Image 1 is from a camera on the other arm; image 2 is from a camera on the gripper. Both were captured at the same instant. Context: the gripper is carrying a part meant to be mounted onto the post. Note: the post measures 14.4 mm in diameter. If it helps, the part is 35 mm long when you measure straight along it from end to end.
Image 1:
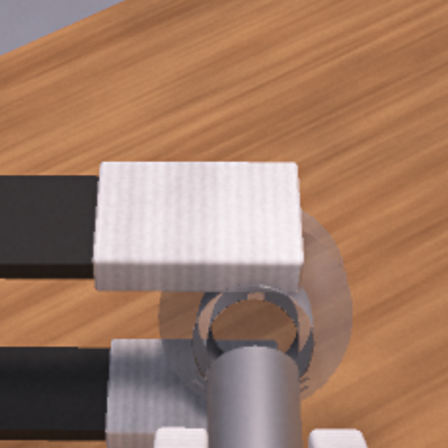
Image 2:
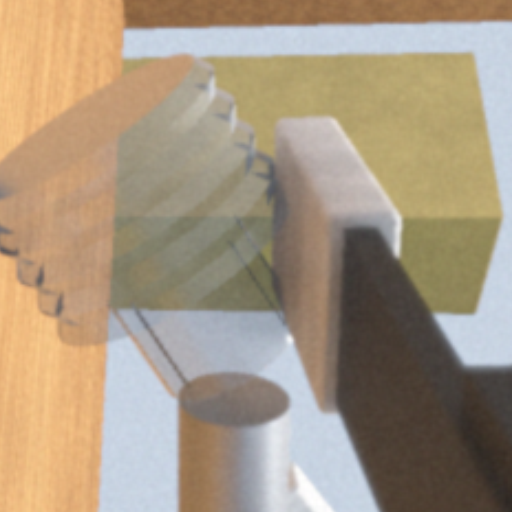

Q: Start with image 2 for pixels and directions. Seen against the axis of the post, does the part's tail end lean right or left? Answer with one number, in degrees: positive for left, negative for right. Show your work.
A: Leading end at (233, 352)
30 mm back along its center line: (106, 162)
If it were straight, that would be at (237, 129)
The difference has a component of 131.4 px left
At about 8.31 px/mm, that's 131.4 / 8.31 = 15.8 mm
Its tail end leans asin(15.8 / 30) = 32° that way, so its leading end points right
Answer: 32
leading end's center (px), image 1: (252, 344)
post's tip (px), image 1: (253, 376)
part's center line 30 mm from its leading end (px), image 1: (256, 296)
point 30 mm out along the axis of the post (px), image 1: (250, 241)
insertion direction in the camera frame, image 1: [-0.04, 0.83, -0.56]
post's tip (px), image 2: (233, 398)
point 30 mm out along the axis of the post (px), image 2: (237, 181)
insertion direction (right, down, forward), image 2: [0.04, 0.94, 0.32]
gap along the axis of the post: 6.7 mm
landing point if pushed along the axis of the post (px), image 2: (232, 398)
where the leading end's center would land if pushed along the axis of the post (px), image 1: (253, 376)
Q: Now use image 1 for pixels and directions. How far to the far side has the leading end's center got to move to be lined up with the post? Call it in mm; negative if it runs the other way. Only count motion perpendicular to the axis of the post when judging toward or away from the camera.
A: -0.1
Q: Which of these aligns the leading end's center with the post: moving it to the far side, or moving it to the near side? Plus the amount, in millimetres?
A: near side, 0.1 mm
